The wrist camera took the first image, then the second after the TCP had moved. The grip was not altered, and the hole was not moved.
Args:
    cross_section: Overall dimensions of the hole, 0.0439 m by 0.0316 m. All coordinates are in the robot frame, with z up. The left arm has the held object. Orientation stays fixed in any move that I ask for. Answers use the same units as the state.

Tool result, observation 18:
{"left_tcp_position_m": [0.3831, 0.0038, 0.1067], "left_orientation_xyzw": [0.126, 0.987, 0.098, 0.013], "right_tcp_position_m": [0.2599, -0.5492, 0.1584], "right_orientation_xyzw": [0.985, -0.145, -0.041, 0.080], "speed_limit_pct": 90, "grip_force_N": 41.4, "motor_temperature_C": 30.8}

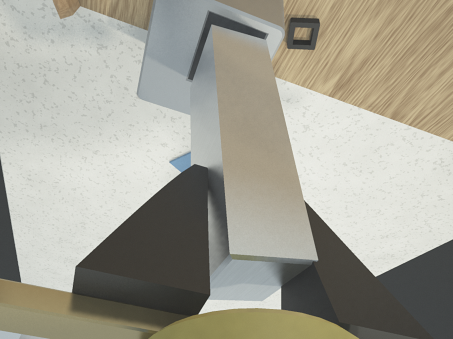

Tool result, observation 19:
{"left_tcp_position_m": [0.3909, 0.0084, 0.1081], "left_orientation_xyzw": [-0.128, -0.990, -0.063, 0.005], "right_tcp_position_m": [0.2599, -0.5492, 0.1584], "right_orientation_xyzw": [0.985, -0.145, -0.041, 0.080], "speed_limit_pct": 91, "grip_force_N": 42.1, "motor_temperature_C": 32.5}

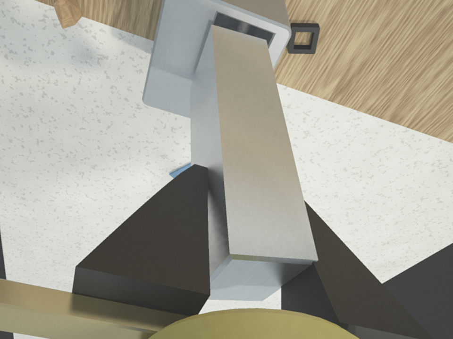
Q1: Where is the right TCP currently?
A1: [0.2599, -0.5492, 0.1584]

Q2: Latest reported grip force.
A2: 42.1 N

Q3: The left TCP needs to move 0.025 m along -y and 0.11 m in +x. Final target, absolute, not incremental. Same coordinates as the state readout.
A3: [0.5009, -0.0166, 0.1081]

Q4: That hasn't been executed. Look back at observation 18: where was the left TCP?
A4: [0.3831, 0.0038, 0.1067]
